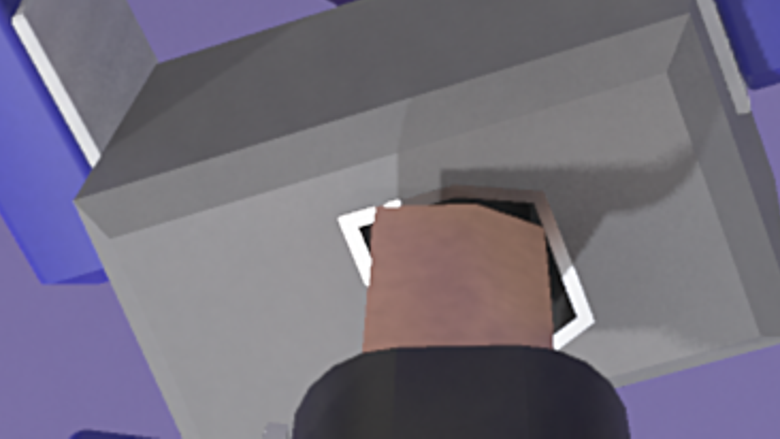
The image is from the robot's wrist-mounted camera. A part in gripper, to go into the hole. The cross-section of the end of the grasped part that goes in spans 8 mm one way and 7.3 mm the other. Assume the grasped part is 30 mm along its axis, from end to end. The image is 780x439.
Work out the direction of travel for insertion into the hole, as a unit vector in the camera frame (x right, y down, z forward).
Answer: [0.07, -0.29, 0.95]

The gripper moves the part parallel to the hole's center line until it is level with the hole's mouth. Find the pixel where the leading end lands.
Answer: (464, 255)

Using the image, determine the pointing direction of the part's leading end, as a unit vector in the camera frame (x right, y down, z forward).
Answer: [-0.02, -0.33, 0.95]

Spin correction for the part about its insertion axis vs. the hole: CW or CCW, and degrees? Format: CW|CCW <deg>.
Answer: CCW 19

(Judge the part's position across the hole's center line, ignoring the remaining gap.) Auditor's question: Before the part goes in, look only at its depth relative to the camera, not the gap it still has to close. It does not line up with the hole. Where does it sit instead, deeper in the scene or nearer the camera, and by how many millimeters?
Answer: Nearer the camera, 1.4 mm

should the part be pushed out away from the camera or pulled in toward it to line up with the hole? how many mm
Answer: pushed out away from the camera, 1.4 mm

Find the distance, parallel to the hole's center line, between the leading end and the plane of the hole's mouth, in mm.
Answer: 2.4 mm

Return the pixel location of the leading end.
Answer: (460, 282)

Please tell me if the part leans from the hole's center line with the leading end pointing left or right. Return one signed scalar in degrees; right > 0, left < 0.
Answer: -5

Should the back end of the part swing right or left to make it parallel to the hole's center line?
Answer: Left

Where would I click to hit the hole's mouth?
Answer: (472, 283)

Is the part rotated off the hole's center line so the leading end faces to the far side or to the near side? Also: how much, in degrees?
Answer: Near side, 1°
